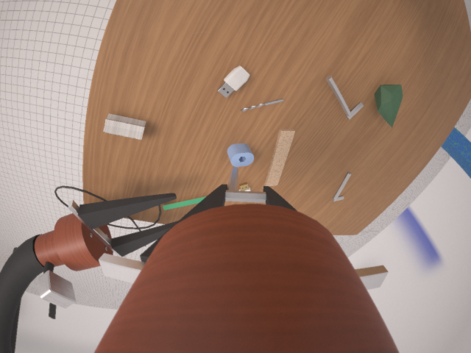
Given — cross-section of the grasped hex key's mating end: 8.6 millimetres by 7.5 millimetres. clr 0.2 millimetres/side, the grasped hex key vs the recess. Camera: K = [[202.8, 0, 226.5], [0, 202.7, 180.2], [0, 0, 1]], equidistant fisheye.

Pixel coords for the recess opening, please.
(242, 159)
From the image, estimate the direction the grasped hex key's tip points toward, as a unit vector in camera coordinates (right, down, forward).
[0.08, -0.31, 0.95]
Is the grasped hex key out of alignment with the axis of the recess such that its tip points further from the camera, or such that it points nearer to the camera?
further
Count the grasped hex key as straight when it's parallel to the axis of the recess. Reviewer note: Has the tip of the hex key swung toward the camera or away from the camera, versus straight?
The tip has swung 31.0° away from the camera.
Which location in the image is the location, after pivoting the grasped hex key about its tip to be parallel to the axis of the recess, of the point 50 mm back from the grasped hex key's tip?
(247, 203)
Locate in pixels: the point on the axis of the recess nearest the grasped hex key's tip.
(244, 164)
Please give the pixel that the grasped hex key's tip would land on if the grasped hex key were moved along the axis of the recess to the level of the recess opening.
(232, 164)
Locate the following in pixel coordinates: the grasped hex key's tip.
(234, 170)
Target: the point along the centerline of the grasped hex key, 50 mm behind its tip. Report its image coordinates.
(232, 184)
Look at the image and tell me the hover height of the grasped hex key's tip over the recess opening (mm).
10.2 mm
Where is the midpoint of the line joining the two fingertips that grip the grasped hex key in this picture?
(245, 187)
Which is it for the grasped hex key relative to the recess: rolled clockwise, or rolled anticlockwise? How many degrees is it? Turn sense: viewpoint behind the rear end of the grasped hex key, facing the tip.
Hard to tell from this view: somewhere between 25.0° clockwise and 18.0° anticlockwise. A closer look or another angle would help.
